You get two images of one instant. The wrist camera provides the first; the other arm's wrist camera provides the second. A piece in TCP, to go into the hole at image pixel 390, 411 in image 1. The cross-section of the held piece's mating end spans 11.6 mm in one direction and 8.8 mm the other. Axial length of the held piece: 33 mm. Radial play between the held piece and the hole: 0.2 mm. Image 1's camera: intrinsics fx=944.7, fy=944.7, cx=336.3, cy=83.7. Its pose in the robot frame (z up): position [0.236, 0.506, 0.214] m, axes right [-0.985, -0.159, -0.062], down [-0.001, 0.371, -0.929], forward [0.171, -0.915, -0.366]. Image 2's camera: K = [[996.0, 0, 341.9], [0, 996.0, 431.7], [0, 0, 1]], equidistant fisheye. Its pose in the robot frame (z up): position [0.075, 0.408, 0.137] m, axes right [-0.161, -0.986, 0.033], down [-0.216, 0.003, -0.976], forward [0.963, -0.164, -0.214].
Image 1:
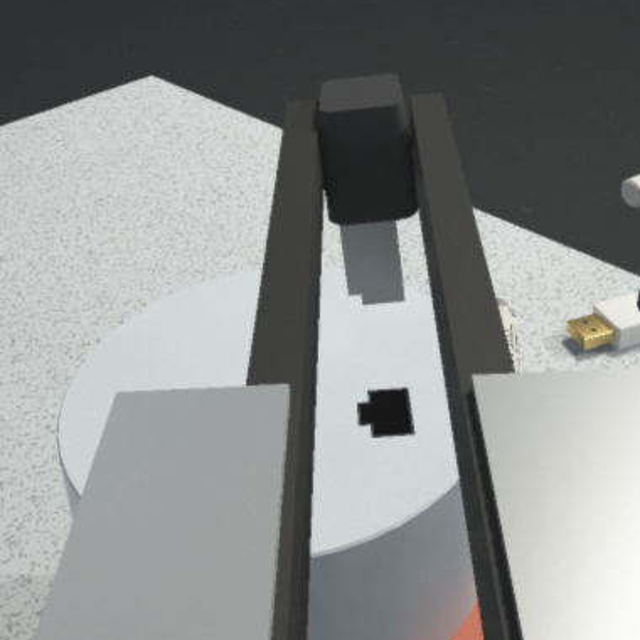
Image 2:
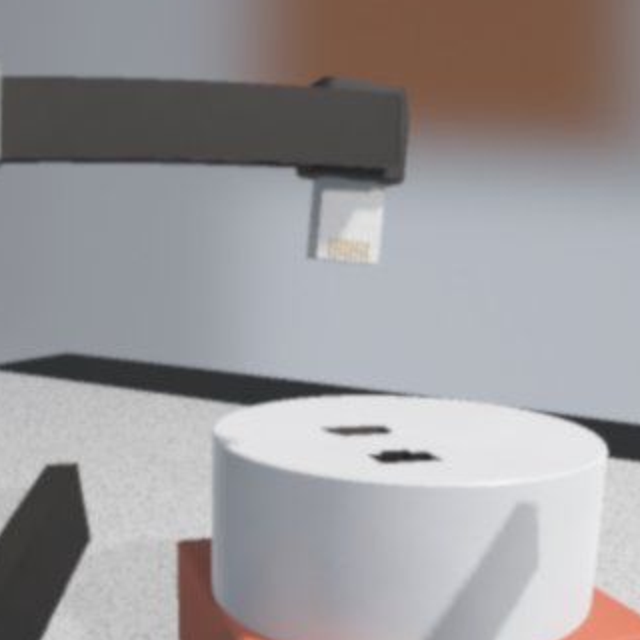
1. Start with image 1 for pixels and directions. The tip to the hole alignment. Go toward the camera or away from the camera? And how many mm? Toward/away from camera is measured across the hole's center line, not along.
Away, 14 mm

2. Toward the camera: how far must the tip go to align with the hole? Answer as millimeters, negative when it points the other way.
-14

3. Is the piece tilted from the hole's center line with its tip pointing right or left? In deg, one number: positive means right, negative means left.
3

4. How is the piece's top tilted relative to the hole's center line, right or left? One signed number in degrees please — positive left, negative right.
3

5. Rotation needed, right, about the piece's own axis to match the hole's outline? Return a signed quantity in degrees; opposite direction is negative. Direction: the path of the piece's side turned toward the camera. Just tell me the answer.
2

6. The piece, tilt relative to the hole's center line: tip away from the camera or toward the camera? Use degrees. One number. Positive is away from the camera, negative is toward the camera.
-4

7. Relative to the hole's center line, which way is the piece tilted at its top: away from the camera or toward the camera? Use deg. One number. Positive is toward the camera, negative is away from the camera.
-4
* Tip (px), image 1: (382, 285)
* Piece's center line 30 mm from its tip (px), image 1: (361, 108)
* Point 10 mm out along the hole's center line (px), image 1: (388, 368)
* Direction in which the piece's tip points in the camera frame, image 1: [0.12, 0.95, 0.29]
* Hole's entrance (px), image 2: (404, 457)
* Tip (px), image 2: (341, 261)
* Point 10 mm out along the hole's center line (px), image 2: (407, 406)
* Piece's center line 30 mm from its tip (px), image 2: (356, 101)
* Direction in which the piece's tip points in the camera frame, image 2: [-0.09, 0.99, 0.14]
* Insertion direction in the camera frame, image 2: [-0.03, 0.98, 0.21]
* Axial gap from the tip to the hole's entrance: 37 mm
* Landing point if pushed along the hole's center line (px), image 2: (335, 460)
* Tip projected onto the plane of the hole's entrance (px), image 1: (392, 467)
